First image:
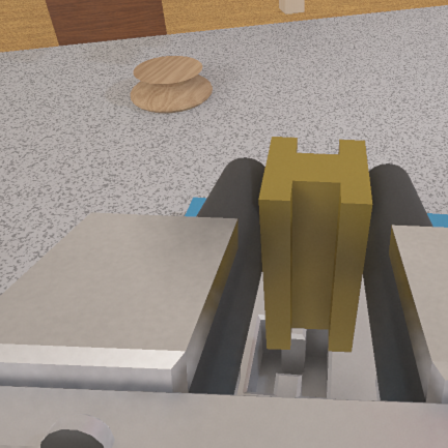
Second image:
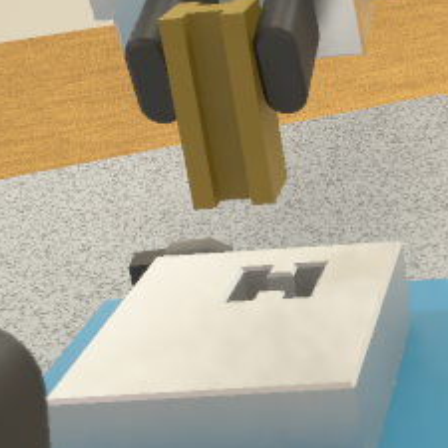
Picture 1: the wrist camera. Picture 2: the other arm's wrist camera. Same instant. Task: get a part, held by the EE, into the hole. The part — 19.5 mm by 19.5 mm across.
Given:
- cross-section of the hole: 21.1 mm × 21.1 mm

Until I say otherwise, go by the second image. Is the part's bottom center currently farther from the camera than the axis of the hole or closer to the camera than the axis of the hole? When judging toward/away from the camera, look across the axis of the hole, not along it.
Farther

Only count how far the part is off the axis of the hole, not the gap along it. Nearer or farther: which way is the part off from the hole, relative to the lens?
Farther

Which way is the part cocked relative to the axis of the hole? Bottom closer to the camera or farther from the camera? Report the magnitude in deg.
0°

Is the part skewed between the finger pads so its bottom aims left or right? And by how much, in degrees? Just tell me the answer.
0°

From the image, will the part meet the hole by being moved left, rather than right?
No

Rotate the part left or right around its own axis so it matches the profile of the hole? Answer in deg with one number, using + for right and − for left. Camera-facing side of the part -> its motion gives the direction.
-2
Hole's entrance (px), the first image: (291, 353)
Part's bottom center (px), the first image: (310, 312)
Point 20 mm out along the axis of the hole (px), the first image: (291, 310)
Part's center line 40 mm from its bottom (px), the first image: (316, 190)
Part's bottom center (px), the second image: (241, 193)
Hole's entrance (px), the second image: (274, 281)
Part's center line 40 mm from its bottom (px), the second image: (214, 32)
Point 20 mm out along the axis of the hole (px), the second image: (262, 206)
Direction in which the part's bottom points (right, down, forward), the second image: [0.08, 0.92, 0.38]
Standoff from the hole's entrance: 23.0 mm
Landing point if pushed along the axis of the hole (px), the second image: (256, 279)
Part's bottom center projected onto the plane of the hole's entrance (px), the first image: (308, 362)
